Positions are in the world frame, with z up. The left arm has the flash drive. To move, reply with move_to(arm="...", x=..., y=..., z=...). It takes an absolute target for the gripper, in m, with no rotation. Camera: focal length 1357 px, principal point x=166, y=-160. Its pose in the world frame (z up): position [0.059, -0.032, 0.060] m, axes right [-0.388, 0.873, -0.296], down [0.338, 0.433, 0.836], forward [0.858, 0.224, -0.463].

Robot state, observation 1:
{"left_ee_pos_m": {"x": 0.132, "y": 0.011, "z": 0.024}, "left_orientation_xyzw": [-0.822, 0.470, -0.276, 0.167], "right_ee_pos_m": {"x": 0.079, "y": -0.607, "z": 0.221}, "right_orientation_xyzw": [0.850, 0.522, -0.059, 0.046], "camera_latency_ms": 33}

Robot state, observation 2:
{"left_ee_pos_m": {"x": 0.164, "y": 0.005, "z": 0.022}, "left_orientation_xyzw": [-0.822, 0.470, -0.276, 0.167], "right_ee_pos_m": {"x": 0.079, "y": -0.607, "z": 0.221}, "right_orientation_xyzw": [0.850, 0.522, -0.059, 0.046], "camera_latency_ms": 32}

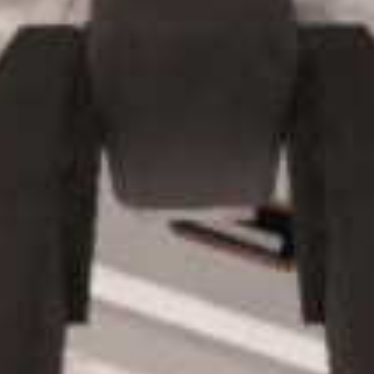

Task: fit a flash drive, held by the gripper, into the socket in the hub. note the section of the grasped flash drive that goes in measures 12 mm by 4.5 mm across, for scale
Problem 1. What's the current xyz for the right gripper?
{"x": 0.079, "y": -0.607, "z": 0.221}

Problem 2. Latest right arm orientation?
[0.850, 0.522, -0.059, 0.046]
